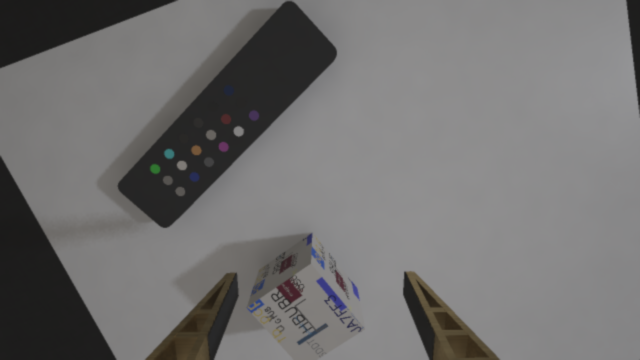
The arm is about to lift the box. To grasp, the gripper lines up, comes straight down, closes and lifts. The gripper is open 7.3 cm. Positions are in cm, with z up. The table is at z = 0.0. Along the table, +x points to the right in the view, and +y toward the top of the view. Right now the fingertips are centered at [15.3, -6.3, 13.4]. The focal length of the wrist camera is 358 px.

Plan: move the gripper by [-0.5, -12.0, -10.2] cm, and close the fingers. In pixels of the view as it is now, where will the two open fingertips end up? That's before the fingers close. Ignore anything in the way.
[267, 350] and [358, 349]

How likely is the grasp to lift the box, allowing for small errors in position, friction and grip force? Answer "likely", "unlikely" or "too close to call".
unlikely
